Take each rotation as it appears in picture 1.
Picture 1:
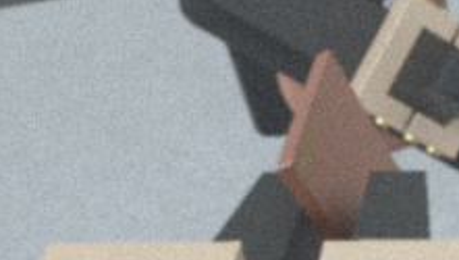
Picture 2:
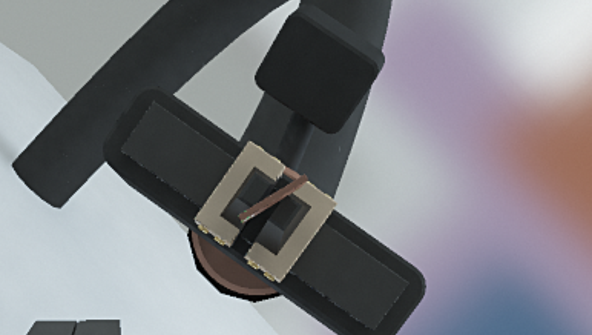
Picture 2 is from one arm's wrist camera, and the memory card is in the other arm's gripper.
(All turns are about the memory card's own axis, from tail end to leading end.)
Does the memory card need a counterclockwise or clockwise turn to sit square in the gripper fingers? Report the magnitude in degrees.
clockwise, 24 deg
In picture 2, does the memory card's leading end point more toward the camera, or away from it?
toward
